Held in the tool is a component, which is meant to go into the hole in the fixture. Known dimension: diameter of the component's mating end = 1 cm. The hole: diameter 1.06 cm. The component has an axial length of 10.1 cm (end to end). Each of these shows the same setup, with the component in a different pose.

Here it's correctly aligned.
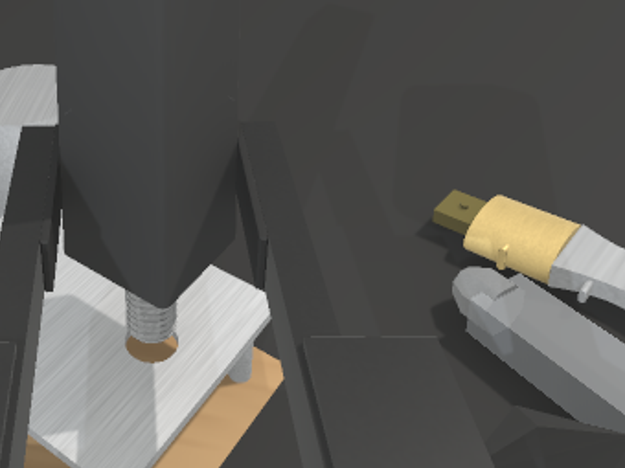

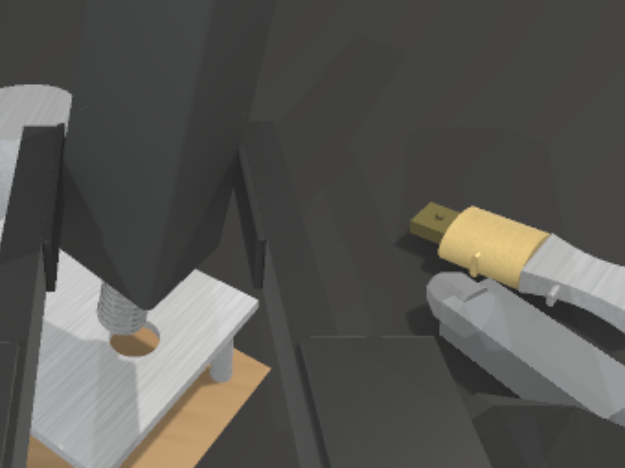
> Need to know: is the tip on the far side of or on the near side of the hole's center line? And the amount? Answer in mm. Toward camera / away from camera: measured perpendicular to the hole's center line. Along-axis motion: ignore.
3.8 mm to the near side

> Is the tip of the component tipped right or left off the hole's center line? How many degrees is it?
9° left

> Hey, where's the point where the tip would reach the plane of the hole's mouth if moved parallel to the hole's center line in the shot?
(122, 351)

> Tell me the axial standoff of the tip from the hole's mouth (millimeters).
9.5

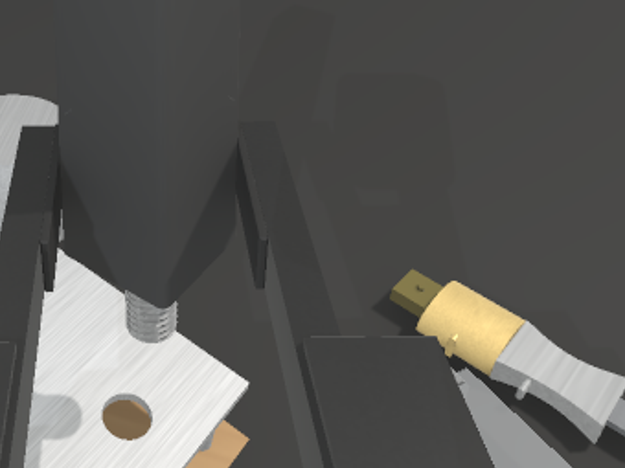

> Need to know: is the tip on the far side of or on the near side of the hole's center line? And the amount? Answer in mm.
2.6 mm to the far side

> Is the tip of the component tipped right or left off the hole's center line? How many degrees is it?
8° right

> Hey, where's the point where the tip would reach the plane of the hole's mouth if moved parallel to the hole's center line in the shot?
(136, 406)

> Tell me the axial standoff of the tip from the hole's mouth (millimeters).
25.5

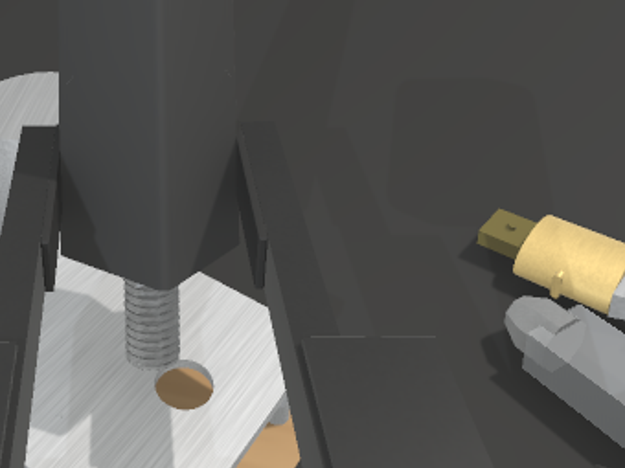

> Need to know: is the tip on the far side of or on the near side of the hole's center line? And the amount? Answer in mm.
2.3 mm to the far side

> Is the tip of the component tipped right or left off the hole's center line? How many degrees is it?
1° right

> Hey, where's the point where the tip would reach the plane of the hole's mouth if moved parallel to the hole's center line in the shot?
(153, 372)

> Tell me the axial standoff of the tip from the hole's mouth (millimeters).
4.1

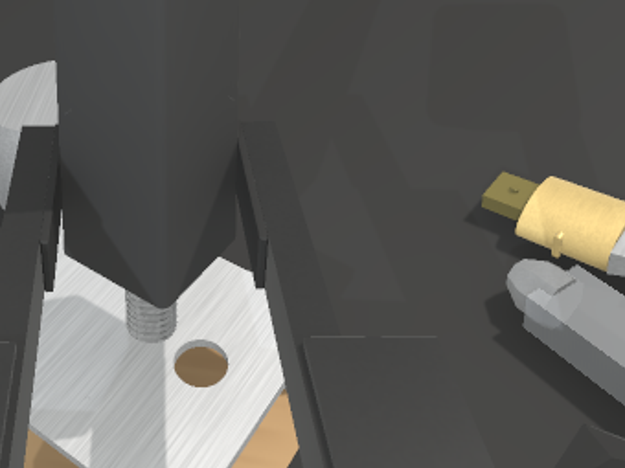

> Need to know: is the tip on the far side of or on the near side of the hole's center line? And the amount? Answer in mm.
4.6 mm to the far side

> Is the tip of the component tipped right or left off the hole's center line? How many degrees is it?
4° left

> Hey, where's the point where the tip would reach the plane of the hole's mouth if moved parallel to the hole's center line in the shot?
(153, 345)

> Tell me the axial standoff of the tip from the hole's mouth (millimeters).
6.4

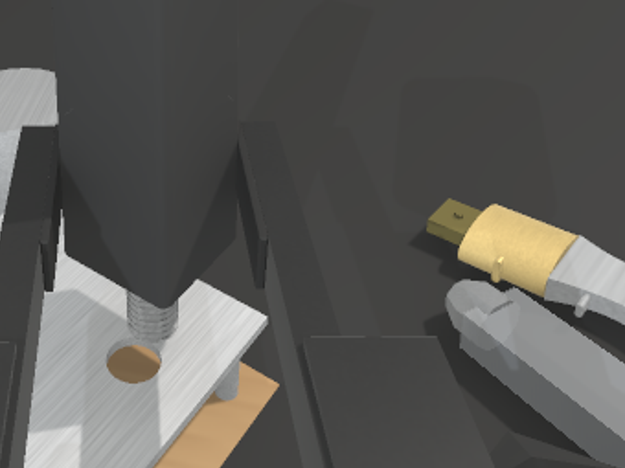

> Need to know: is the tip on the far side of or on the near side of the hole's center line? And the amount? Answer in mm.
5.4 mm to the far side

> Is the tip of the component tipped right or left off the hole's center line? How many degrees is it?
0°

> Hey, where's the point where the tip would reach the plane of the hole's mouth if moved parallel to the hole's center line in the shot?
(152, 336)

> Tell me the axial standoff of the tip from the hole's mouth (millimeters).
3.4

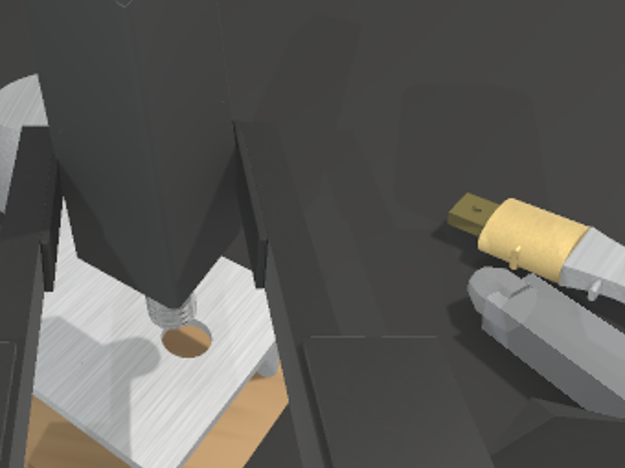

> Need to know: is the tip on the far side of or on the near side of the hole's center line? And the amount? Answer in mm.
3.1 mm to the near side

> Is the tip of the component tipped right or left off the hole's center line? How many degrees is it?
6° right

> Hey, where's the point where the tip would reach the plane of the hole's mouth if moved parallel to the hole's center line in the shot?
(172, 348)

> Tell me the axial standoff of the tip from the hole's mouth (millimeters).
11.1

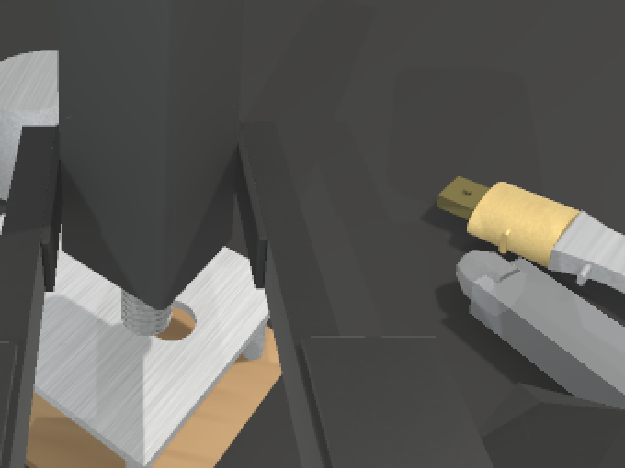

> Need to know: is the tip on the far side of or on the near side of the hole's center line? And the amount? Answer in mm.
4.8 mm to the near side

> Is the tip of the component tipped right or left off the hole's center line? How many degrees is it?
1° left

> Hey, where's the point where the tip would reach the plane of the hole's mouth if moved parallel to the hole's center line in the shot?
(146, 338)

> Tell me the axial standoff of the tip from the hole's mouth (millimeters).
6.1
